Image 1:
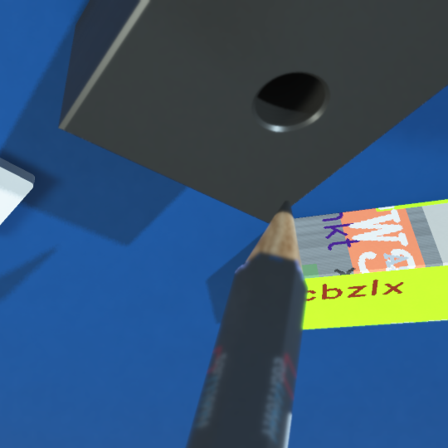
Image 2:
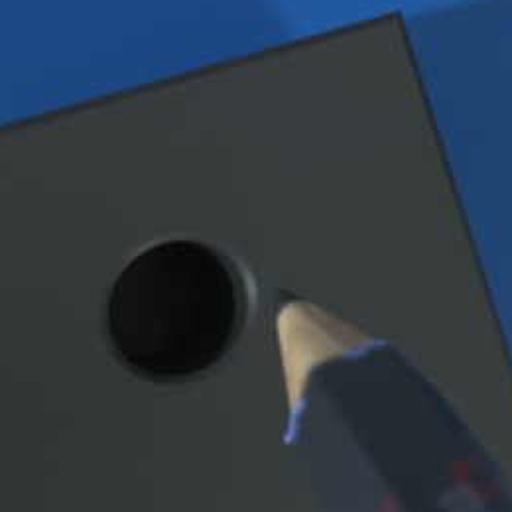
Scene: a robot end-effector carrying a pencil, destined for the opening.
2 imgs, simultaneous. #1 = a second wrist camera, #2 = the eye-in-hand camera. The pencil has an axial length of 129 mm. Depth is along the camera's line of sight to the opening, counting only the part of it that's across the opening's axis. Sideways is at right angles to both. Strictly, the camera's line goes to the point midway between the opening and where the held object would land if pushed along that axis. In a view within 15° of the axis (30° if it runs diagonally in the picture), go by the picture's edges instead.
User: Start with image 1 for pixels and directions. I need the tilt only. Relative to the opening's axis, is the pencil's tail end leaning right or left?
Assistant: left

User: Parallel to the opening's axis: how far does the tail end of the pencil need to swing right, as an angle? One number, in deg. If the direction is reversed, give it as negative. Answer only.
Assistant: 10

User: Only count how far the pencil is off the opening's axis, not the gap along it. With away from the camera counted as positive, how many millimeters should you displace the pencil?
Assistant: -3.1 mm

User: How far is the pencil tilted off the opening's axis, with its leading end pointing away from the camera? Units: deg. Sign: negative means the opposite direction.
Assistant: 18

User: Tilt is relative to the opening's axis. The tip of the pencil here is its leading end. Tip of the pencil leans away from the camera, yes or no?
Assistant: Yes
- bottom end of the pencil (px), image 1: (287, 203)
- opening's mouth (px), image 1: (290, 103)
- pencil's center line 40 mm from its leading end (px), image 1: (253, 365)
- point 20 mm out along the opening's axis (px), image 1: (305, 174)
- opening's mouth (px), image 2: (180, 307)
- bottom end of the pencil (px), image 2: (280, 294)
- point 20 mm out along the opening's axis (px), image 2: (216, 315)
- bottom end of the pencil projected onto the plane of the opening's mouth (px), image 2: (231, 289)
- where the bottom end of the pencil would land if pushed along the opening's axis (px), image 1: (272, 120)

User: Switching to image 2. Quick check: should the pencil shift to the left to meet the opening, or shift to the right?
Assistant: It should shift to the left.

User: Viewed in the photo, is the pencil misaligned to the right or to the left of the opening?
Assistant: Right
